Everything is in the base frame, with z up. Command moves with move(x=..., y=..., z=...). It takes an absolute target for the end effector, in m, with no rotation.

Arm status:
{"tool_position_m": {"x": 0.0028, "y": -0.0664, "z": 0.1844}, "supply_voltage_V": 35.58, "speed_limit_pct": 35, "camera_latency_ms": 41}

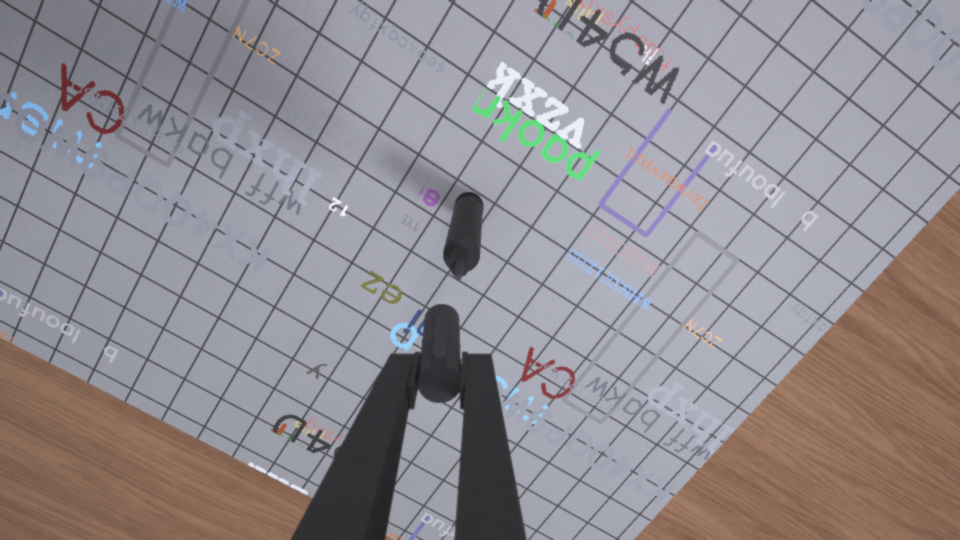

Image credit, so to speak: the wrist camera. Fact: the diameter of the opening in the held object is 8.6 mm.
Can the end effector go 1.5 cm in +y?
move(x=0.0028, y=-0.0514, z=0.1844)
